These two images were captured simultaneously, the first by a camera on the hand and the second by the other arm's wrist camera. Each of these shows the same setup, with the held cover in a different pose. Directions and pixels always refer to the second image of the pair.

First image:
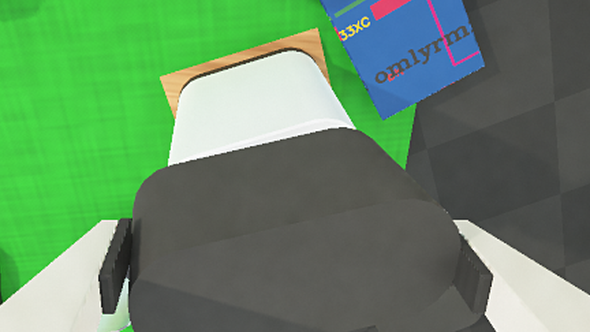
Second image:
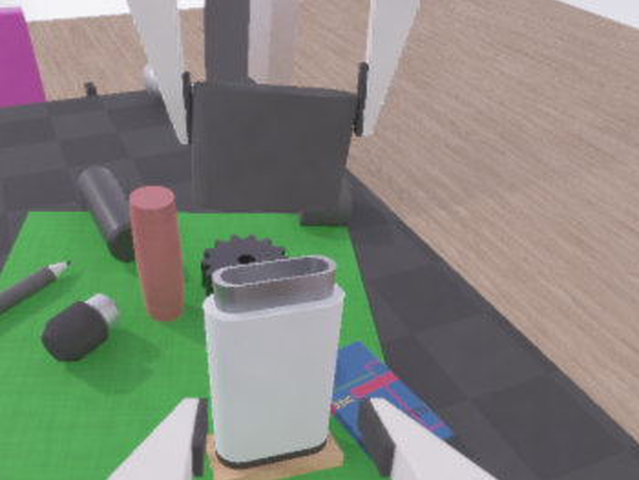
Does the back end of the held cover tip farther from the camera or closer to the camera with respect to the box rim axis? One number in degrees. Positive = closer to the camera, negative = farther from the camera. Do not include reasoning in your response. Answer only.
-2
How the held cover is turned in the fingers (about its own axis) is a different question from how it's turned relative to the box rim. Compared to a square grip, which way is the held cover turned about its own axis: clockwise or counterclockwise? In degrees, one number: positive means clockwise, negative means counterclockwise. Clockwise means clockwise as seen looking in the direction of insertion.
-11
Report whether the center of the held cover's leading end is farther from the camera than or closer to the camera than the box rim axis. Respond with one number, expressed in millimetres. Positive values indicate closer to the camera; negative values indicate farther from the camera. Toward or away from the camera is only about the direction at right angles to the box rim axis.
-10.2
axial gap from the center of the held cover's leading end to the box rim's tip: 19.0 mm

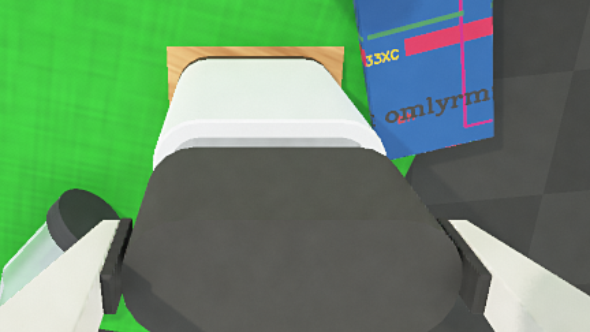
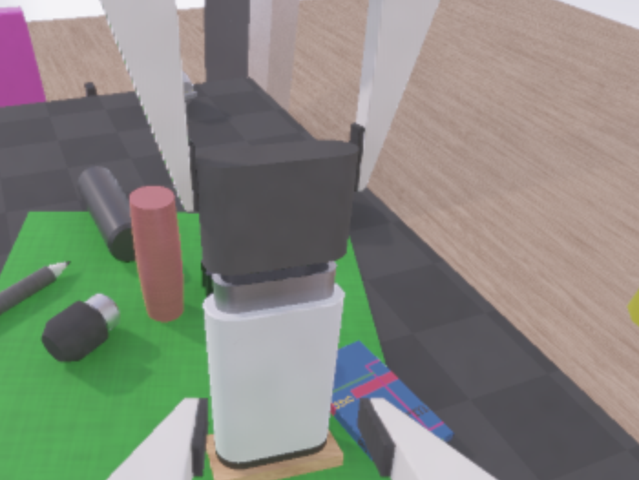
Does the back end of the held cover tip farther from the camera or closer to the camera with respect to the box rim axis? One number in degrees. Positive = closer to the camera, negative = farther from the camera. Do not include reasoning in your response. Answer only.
0
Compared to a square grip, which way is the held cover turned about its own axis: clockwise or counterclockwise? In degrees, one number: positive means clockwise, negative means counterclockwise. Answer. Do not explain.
0
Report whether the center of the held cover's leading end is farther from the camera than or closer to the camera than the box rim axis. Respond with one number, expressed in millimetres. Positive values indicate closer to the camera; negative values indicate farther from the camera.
-0.1
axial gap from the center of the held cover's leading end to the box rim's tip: 4.9 mm

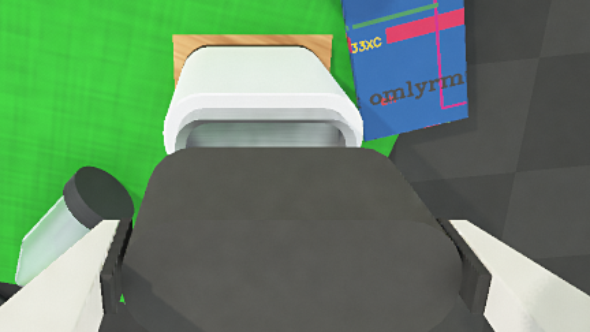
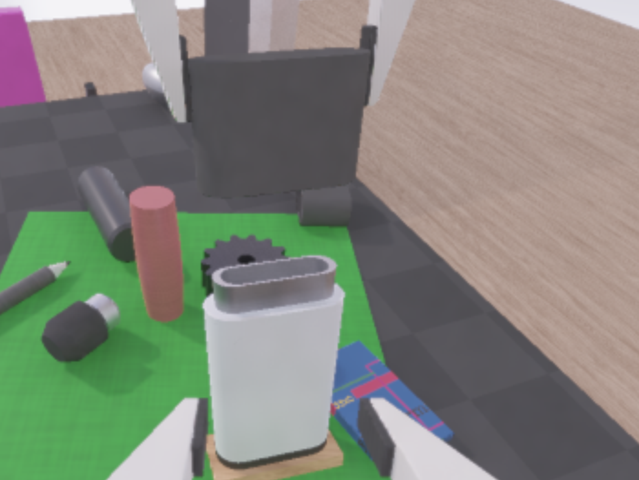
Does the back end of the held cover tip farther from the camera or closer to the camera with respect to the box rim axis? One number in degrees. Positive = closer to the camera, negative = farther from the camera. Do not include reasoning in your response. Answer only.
0
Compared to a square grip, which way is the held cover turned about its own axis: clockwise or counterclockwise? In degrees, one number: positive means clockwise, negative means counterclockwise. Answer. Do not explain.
0
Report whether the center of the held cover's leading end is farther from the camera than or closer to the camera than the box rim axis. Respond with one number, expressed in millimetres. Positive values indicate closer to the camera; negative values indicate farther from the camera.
0.0
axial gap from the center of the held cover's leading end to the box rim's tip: 27.9 mm

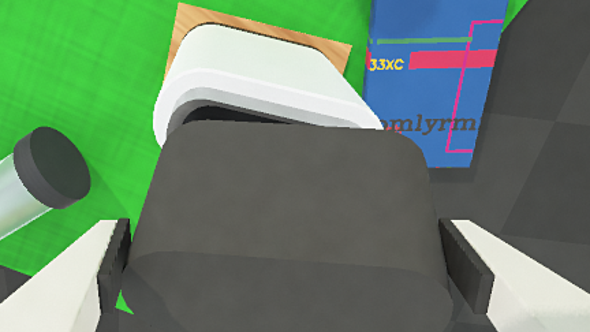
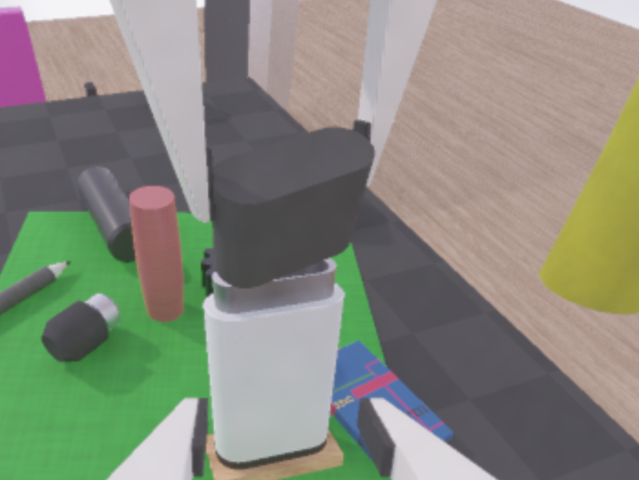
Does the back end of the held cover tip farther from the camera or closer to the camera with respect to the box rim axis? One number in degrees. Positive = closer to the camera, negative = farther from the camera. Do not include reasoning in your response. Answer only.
20
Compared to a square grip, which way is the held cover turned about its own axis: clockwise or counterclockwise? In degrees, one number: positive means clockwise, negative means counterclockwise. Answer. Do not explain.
-1
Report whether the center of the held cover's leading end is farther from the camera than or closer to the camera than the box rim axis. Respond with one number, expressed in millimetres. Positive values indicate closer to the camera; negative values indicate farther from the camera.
-0.7
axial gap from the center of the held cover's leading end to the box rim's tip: 6.7 mm
